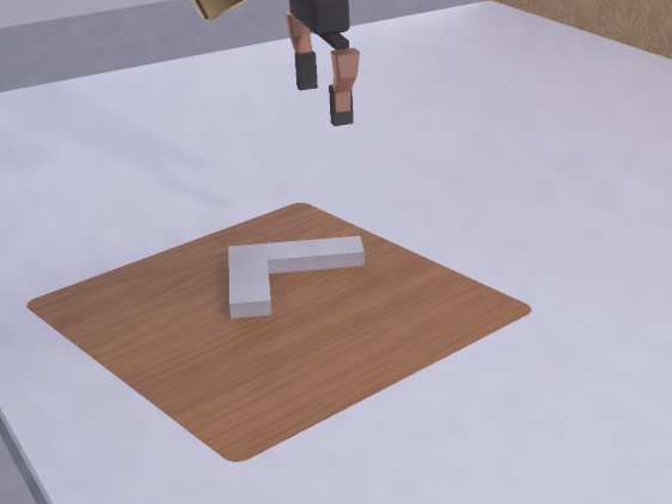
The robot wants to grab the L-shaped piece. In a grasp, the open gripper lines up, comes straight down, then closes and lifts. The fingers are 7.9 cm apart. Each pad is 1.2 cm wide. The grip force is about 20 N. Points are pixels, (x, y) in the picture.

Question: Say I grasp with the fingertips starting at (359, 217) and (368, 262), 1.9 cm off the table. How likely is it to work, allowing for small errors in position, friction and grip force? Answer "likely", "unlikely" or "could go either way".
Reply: unlikely
